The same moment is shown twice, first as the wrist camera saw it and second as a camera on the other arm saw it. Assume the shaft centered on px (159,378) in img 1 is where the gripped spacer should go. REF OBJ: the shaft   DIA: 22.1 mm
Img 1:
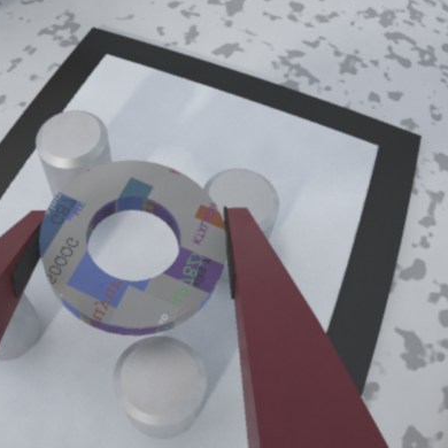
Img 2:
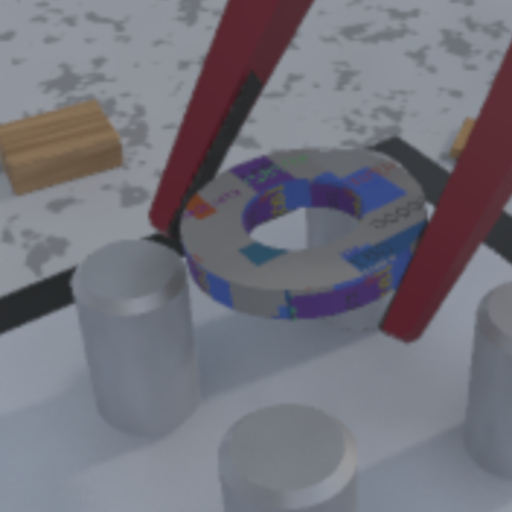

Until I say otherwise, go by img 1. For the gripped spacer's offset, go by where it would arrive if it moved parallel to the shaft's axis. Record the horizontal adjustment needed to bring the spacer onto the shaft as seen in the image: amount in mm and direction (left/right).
1.6 mm right
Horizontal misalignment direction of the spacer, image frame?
left
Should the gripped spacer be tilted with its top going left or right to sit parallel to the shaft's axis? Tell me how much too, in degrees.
Left, 5°
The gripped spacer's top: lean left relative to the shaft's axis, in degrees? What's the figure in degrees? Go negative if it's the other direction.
-5
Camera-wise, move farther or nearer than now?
Nearer
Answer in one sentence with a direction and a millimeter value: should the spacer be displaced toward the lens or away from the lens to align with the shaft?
It should be displaced 31.6 mm toward the lens.
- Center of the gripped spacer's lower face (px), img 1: [133, 249]
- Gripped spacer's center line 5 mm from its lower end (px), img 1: [133, 240]
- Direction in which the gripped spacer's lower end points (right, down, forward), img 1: [-0.13, 0.57, 0.81]
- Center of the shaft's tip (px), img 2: [357, 172]
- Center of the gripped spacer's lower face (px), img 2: [306, 242]
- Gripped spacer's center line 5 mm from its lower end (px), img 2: [303, 219]
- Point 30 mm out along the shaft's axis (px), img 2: [358, 44]
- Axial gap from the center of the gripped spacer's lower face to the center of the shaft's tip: 5.0 mm
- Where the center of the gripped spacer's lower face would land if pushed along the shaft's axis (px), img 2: [306, 263]
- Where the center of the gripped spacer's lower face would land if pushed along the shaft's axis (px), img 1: [134, 258]
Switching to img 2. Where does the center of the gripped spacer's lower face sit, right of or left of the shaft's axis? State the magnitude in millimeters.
Left, 10.1 mm
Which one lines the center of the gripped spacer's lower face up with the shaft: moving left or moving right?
Right
